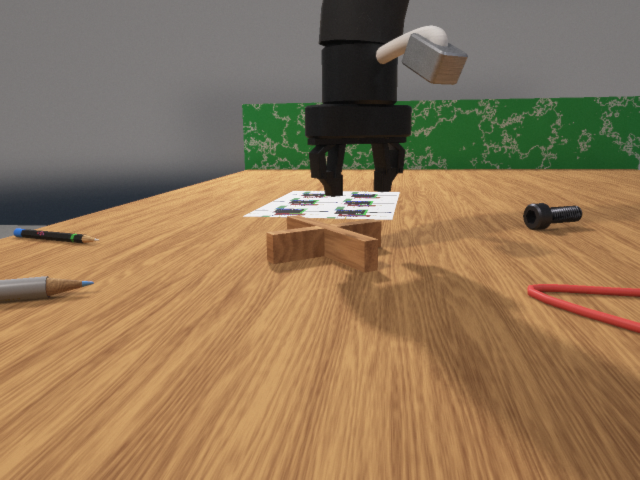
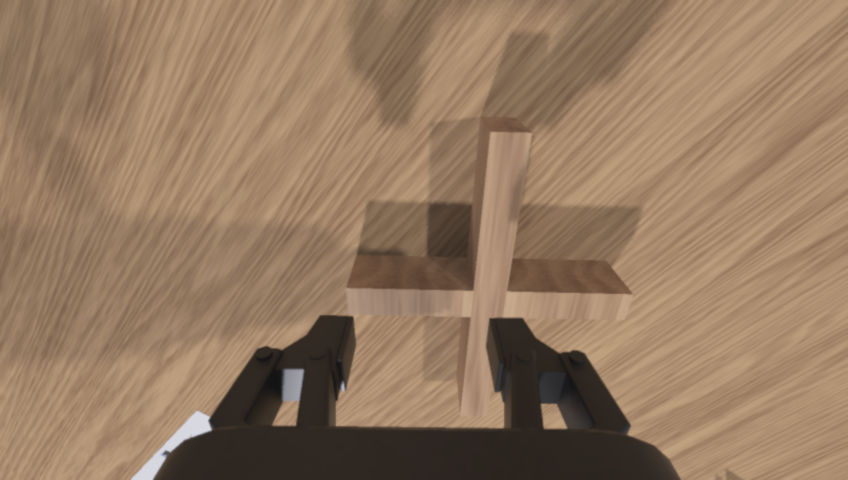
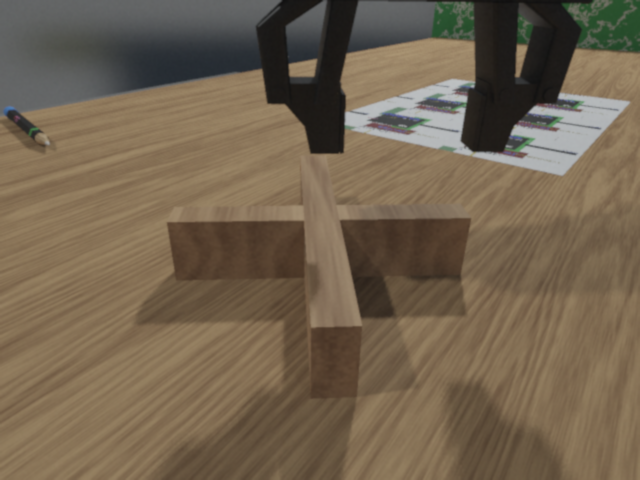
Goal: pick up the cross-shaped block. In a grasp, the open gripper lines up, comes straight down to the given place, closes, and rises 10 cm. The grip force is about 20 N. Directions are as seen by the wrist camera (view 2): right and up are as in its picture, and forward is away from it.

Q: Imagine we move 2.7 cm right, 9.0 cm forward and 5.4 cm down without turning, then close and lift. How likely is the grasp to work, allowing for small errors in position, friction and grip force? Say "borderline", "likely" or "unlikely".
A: borderline

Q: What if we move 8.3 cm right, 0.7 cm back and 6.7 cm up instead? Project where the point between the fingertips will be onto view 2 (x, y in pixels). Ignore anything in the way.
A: (679, 129)

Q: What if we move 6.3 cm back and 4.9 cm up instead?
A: (418, 135)
